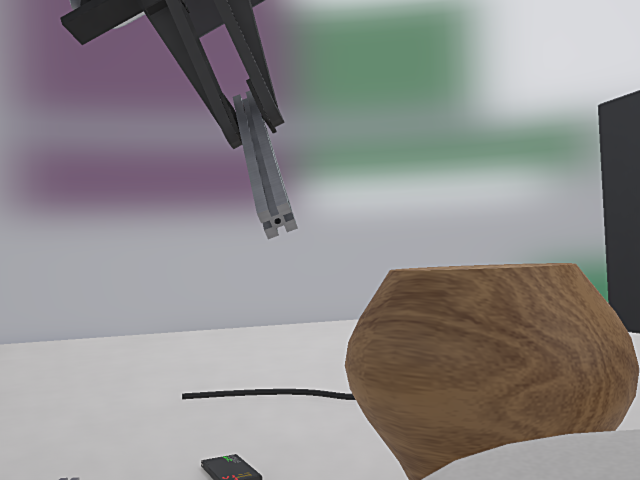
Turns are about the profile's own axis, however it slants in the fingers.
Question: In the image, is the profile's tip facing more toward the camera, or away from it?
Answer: toward

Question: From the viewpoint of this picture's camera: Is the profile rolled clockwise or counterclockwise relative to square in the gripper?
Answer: clockwise
